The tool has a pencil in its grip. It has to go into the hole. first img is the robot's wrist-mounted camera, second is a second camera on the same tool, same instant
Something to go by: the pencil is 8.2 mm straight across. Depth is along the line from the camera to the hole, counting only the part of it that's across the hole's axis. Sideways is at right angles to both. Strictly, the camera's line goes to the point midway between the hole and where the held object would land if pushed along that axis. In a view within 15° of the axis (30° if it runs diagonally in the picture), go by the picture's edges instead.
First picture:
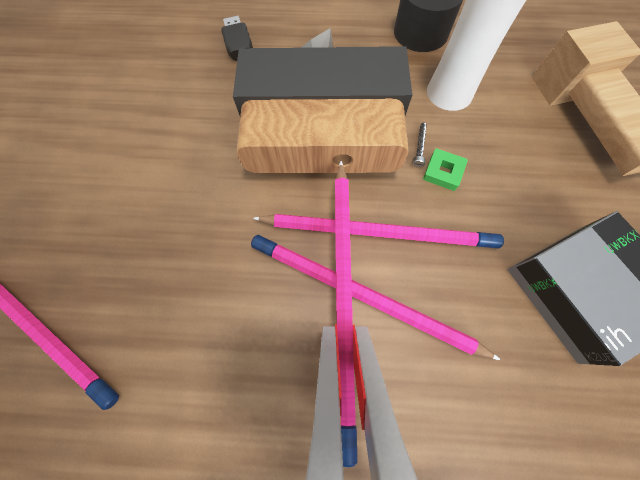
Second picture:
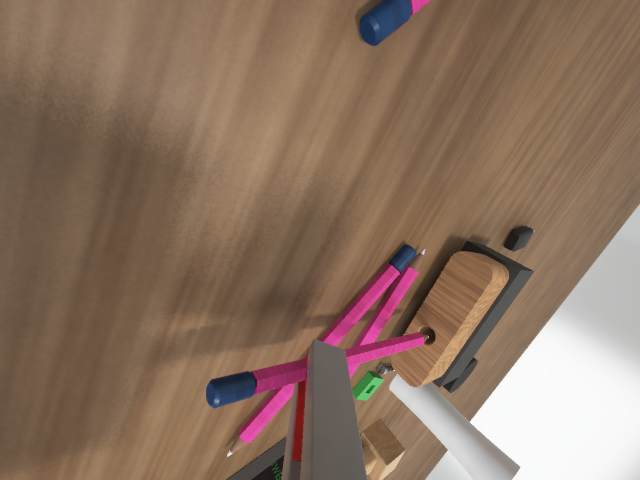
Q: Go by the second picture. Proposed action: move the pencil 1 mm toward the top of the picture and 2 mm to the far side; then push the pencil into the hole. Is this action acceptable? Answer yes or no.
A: Yes. It's already straight, so go ahead.
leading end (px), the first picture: x=341, y=161
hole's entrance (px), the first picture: x=342, y=160
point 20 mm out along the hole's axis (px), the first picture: x=343, y=192
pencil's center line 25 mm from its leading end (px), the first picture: x=341, y=202
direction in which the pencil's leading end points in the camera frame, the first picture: [0.01, -0.94, 0.34]
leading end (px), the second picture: x=428, y=336
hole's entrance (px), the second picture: x=426, y=335
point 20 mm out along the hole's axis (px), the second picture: x=410, y=339
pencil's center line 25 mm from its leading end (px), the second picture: x=407, y=342
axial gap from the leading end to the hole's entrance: 2 mm
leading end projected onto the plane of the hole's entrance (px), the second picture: x=429, y=336
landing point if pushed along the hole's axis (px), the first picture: x=341, y=158

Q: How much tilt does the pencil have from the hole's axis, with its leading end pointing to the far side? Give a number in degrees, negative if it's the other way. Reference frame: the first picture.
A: 0.0
